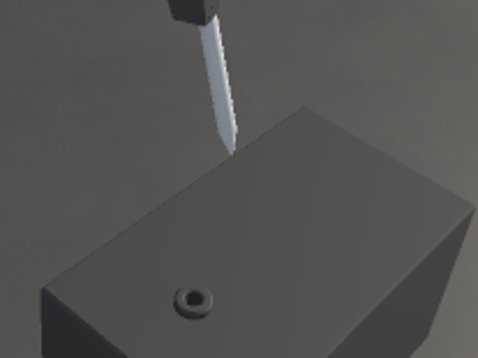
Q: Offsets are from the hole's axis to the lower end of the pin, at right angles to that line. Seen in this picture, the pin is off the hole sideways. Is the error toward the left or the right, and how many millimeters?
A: Toward the right, 2.8 mm

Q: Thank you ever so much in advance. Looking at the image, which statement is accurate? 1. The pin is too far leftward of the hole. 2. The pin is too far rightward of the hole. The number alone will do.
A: 2

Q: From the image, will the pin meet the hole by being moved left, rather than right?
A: Yes

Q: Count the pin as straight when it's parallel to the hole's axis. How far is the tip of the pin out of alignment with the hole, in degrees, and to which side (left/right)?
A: 16.0 degrees, right

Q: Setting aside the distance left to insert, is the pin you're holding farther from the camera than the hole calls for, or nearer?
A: Nearer

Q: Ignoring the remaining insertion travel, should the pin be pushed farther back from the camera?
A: Yes.

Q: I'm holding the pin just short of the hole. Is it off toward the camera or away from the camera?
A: It's off toward the camera.

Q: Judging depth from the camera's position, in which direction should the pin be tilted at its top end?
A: Toward the camera's position

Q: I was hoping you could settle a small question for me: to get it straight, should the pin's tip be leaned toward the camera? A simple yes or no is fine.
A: No
